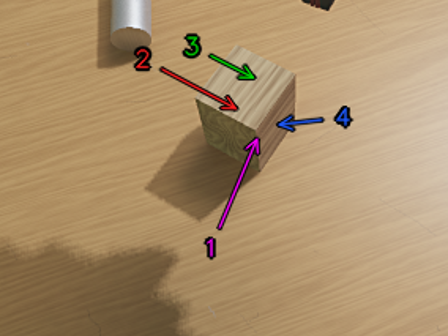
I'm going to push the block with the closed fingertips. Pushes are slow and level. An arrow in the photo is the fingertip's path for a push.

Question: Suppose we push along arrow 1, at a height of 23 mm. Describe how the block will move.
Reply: It slides, and turns counterclockwise by about 20° (seen from above).
